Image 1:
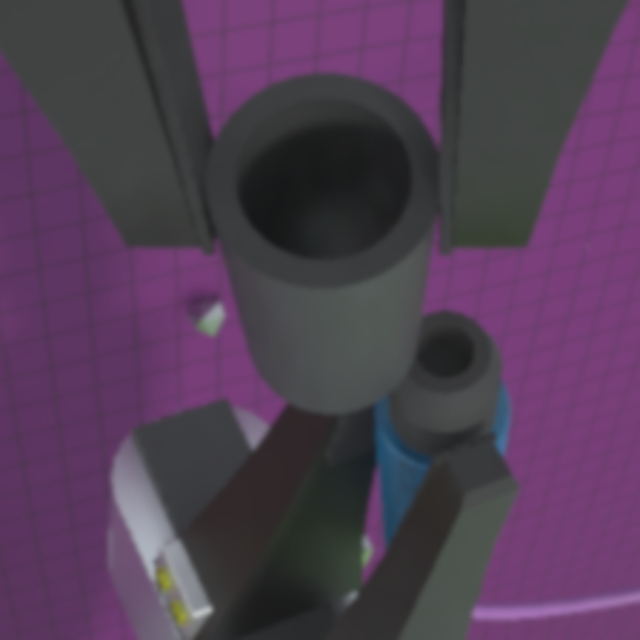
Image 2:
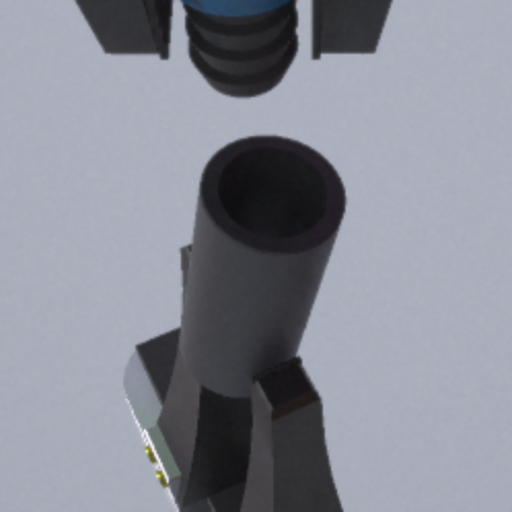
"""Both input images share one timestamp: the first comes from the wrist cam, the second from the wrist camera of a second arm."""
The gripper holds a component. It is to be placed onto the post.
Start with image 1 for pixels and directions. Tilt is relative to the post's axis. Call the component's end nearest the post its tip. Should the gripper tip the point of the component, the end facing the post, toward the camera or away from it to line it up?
Toward the camera
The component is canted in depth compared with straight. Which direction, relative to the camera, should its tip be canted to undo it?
Toward the camera
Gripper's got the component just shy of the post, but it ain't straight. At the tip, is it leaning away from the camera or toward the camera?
Away
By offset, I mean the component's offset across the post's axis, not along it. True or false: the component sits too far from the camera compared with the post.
False
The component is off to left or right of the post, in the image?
Left
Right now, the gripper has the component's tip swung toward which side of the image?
Left
